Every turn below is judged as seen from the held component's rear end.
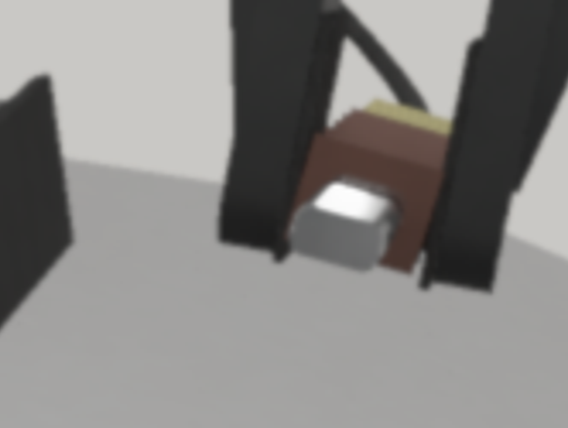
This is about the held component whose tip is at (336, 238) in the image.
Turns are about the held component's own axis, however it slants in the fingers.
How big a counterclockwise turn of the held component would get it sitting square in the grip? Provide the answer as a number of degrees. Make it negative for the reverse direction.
-5
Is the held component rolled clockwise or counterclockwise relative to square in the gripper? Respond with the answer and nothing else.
counterclockwise
